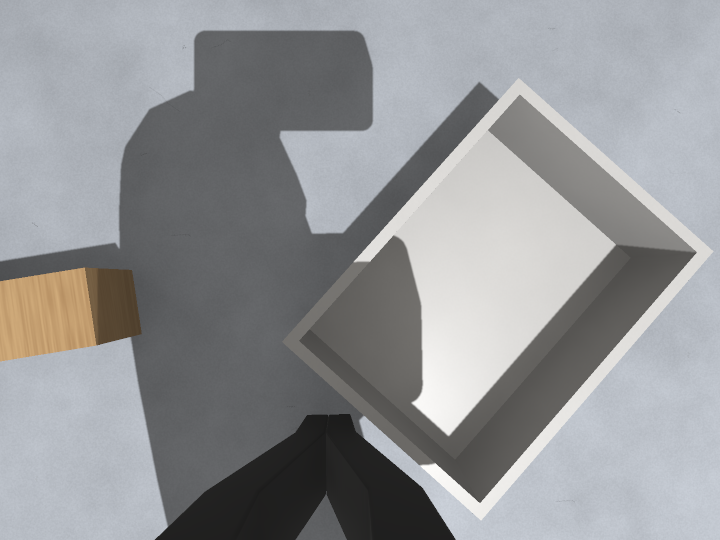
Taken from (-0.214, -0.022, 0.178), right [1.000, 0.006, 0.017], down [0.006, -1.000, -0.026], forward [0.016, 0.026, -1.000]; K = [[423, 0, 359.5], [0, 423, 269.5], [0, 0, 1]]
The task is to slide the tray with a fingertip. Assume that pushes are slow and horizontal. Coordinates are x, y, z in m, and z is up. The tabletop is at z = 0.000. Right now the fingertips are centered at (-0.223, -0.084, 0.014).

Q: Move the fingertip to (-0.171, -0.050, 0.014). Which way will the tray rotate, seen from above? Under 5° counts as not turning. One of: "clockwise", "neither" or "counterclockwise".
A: counterclockwise

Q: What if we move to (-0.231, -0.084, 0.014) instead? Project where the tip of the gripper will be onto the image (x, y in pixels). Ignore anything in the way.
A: (307, 443)

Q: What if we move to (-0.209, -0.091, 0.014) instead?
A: (366, 460)
